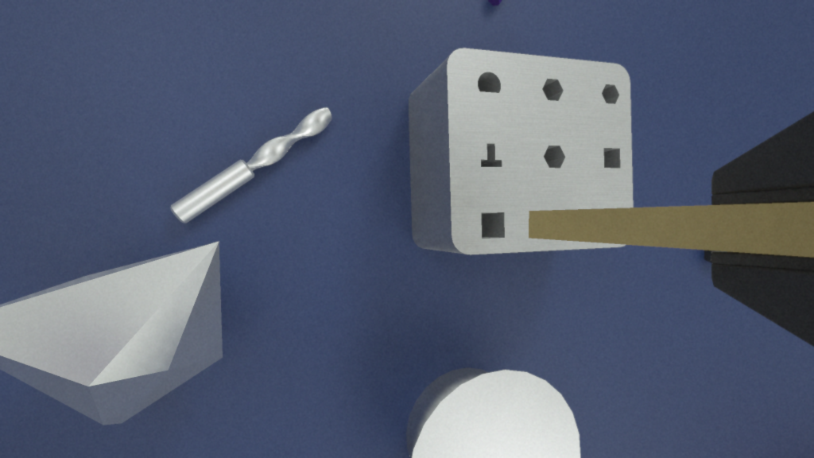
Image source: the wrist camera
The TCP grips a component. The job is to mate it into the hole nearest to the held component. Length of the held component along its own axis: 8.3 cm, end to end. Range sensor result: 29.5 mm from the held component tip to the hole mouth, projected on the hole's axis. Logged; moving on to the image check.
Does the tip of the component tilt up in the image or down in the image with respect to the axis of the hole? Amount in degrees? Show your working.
Tip at (540, 224)
50 mm back along its center line: (688, 227)
If it were straight, that would be at (680, 222)
The difference has a component of 5.1 px down in the image
At about 4.74 px/mm, that's 5.1 / 4.74 = 1.1 mm
Its tail end leans asin(1.1 / 50) = 1° that way, so its tip points up in the image
So: Up, 1 degree
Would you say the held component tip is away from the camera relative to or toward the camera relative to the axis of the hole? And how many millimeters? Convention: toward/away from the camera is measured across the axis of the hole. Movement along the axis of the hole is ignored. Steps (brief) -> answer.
Tip at (540, 224), hole at (493, 225)
Gap along the axis ≈ 29.5 mm
Pushed straight in, it lands at (495, 225)
Its miss has a component of 2.0 px away from the camera
Scale that way ≈ 2.33 px/mm
Offset = 2.0 / 2.33 = 0.9 mm
So: Away, 0.9 mm
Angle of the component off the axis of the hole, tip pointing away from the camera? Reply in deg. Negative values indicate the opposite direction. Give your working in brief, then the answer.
If it were straight, the component would be seen about 34° from end-on
It's seen about 37° from end-on
Its tail end leans 37 - 34 = 3° away from the camera, so its tip points toward the camera
So: -3
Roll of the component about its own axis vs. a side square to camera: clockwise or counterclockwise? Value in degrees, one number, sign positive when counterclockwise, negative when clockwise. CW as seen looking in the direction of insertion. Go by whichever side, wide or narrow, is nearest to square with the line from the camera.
1
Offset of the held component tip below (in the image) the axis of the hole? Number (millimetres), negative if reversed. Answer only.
0.0
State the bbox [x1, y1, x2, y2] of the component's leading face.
[528, 210, 551, 238]
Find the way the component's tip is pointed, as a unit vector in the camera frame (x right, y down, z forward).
[-0.34, -0.02, 0.94]
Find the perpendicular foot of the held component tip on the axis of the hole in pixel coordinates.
(537, 224)
